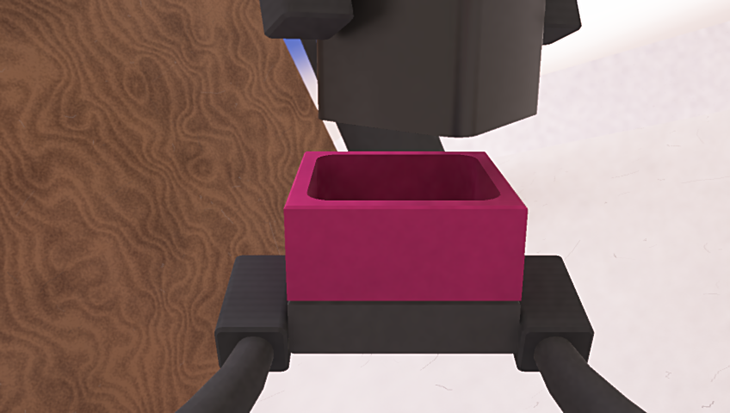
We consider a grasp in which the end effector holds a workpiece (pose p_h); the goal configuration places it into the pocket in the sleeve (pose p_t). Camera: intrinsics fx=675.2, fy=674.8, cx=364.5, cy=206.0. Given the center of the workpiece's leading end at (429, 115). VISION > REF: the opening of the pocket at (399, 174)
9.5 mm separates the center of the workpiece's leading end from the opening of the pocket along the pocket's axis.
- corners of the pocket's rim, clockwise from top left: (317, 154), (474, 154), (505, 200), (304, 200)
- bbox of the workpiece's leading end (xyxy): [309, 97, 543, 140]
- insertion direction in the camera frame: [0.00, 0.95, 0.30]
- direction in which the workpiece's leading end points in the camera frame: [0.00, 0.95, 0.30]
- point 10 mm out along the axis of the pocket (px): (400, 114)
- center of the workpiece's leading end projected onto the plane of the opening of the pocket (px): (427, 171)
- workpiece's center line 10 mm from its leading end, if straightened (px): (431, 53)
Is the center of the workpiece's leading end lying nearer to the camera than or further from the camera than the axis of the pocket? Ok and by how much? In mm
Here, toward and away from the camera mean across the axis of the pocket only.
further, 2.3 mm
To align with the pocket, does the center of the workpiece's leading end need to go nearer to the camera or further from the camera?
nearer
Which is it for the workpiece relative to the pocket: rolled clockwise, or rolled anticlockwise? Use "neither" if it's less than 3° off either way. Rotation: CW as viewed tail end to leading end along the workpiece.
clockwise
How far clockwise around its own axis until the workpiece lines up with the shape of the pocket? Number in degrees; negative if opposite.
-36
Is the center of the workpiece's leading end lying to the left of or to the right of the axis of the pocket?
right
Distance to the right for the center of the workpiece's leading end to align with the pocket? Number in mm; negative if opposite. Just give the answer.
-4.6
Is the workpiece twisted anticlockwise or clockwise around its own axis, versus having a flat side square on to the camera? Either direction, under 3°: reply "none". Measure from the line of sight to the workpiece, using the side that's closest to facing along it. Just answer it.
clockwise
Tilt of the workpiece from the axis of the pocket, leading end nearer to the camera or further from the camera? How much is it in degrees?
0°
